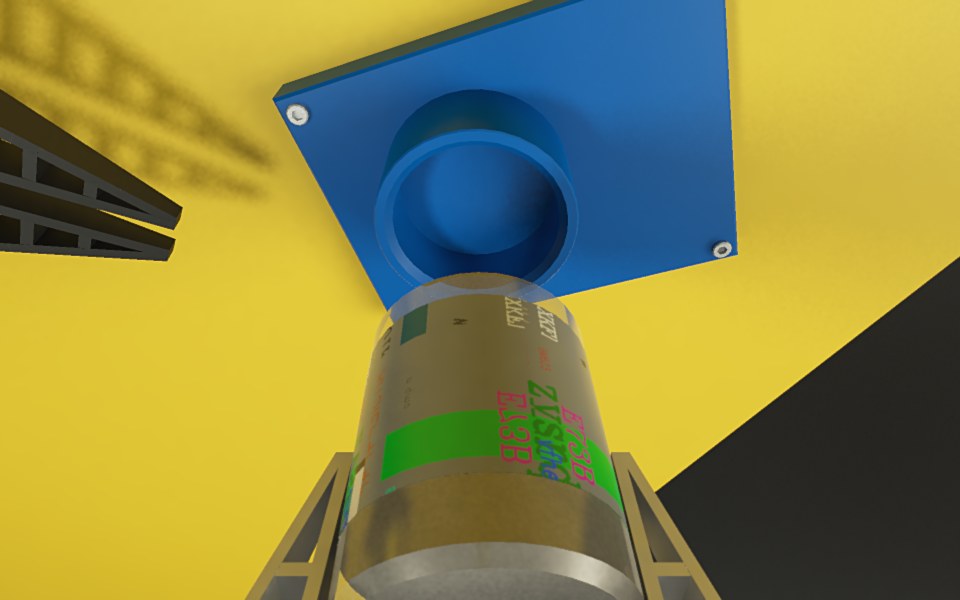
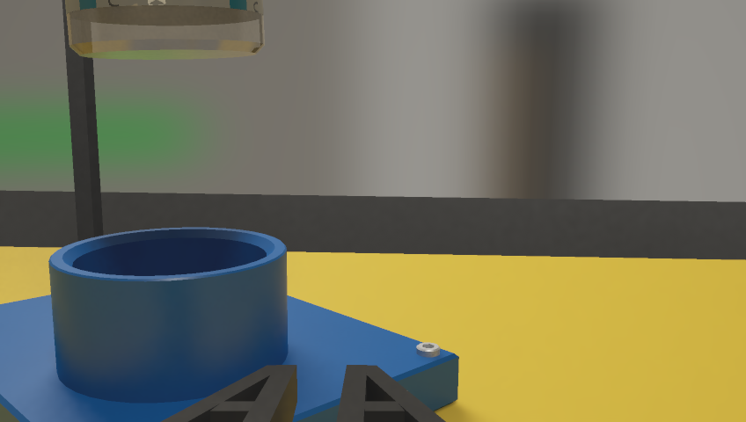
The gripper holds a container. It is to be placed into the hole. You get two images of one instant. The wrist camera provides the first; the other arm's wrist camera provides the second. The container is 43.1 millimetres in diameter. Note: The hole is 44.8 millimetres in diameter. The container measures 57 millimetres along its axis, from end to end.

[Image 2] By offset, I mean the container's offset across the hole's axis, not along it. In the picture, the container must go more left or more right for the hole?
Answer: More left

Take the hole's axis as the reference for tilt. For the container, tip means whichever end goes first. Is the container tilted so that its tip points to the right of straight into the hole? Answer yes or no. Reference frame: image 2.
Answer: yes

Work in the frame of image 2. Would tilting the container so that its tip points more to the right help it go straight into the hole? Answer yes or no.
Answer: no

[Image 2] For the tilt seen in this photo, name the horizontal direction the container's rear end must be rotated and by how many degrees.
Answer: Right, 2°

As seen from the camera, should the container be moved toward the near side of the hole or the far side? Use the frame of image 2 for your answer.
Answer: near

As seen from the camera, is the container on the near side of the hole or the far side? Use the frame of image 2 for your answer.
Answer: far
